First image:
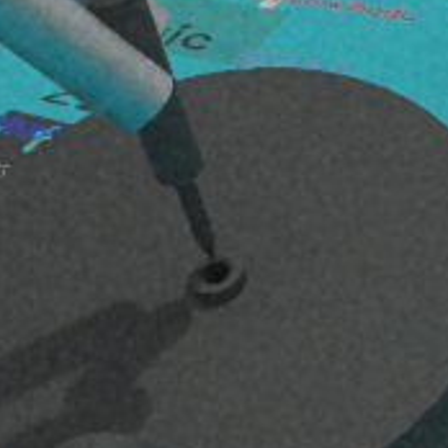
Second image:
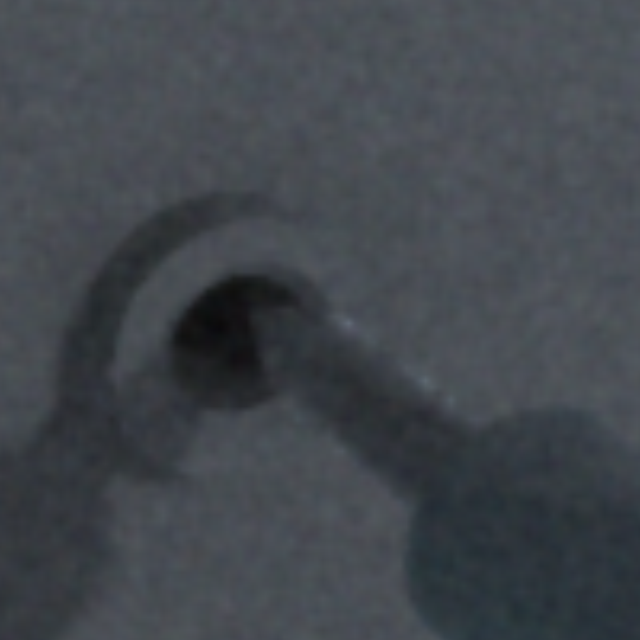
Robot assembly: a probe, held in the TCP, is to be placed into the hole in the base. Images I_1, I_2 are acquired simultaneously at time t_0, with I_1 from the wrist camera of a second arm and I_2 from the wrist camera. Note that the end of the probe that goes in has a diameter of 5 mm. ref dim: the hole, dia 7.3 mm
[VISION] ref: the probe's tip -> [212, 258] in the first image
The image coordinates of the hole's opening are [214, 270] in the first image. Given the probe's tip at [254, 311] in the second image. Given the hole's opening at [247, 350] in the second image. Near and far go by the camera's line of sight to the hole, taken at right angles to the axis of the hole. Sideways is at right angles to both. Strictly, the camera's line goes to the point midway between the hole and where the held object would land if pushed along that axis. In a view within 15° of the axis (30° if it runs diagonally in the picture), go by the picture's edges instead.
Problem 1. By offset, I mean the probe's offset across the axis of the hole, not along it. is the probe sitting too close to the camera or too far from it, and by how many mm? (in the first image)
too far from the camera, 2 mm
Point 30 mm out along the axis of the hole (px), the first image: [180, 179]
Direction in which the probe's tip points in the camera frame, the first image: [0.29, 0.75, 0.60]
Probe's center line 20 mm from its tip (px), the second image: [431, 454]
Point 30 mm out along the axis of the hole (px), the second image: [521, 578]
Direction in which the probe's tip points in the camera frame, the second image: [-0.59, -0.27, 0.76]
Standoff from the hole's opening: 1 mm
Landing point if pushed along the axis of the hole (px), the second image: [243, 302]
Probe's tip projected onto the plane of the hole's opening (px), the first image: [214, 262]
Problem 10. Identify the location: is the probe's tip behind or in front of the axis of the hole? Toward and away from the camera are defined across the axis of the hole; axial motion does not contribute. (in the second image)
In front
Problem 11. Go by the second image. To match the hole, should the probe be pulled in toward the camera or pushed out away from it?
Pushed out
